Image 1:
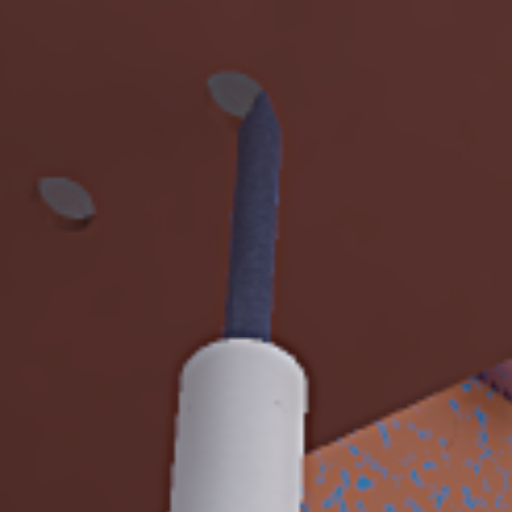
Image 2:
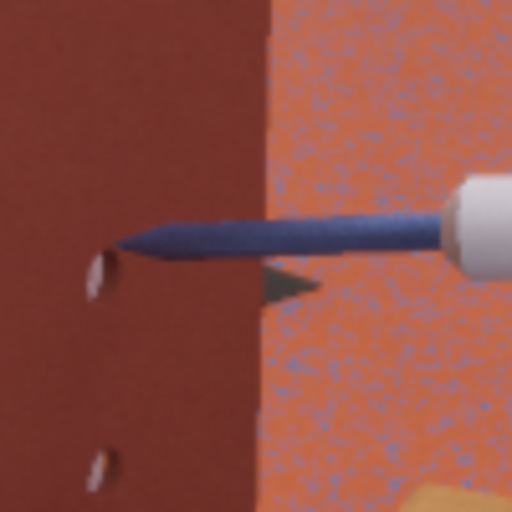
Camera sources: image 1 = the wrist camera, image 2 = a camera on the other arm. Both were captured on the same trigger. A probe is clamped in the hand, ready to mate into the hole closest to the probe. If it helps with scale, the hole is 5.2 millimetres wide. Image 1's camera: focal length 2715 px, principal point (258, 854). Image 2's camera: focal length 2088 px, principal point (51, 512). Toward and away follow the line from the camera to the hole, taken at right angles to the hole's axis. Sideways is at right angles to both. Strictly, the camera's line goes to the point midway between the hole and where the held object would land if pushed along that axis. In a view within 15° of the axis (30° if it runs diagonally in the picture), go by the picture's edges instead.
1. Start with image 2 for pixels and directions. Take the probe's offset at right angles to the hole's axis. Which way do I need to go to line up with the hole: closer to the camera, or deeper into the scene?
Deeper into the scene.
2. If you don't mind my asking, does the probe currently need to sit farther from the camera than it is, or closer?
farther
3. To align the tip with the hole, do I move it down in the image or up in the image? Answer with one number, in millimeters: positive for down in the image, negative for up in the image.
3.0
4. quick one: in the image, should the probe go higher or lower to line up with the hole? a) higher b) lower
b
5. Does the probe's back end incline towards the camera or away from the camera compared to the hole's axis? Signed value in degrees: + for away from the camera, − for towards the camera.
8
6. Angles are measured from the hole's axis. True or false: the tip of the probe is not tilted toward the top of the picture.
True
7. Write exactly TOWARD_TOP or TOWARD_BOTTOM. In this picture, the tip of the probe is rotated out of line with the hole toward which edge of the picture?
TOWARD_BOTTOM
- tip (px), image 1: (262, 92)
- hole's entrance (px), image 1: (235, 101)
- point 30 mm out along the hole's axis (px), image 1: (106, 354)
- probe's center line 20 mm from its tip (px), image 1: (250, 276)
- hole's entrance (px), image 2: (104, 277)
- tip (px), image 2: (115, 244)
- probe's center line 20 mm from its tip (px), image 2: (340, 235)
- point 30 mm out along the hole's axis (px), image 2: (422, 341)
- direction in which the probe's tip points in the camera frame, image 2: [-0.91, -0.01, 0.41]
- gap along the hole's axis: 1.1 mm
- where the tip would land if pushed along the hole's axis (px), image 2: (104, 242)
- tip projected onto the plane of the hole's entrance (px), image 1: (266, 84)
